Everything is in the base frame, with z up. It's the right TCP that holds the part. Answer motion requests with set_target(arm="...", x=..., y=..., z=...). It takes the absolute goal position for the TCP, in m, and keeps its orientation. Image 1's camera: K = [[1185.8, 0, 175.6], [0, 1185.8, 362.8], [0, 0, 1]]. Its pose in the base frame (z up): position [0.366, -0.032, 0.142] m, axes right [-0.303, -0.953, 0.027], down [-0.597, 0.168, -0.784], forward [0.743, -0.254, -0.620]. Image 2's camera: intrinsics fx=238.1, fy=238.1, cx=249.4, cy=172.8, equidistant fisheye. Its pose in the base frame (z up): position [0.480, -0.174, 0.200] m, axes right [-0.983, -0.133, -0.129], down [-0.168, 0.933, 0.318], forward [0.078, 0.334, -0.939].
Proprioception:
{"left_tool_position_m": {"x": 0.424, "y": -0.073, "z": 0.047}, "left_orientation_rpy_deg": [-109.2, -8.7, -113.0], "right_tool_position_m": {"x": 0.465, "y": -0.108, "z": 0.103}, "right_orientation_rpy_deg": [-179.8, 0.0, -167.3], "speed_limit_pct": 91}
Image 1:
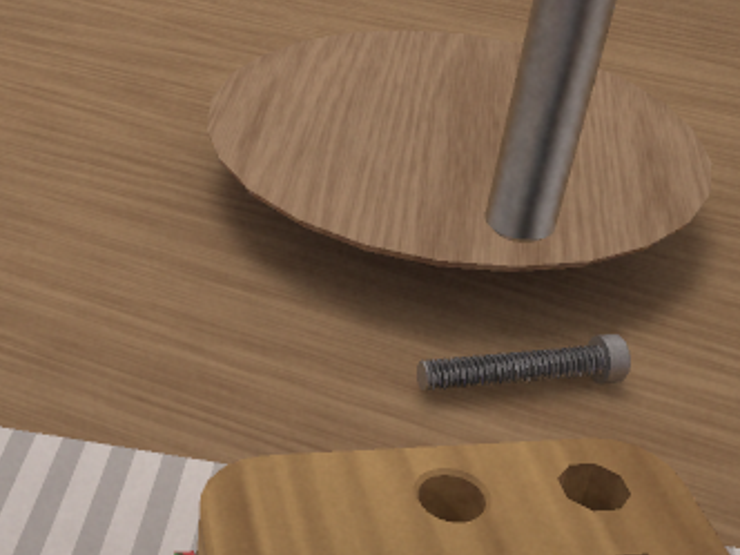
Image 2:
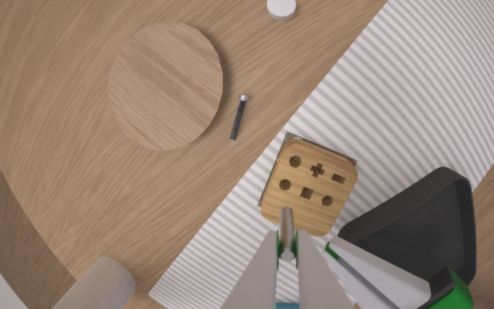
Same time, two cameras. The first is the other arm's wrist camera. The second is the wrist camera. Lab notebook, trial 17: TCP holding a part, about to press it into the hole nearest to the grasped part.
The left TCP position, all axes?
{"x": 0.424, "y": -0.073, "z": 0.047}

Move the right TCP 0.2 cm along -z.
set_target(arm="right", x=0.465, y=-0.108, z=0.101)
